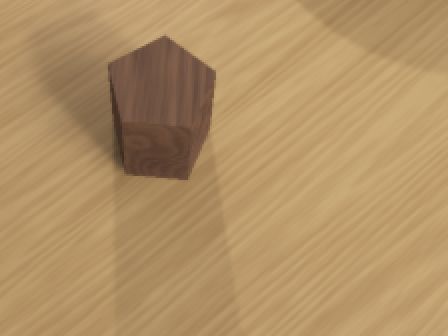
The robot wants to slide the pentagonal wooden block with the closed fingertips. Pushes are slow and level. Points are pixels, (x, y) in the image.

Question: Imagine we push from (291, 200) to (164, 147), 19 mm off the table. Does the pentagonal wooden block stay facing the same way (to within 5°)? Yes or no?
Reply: No
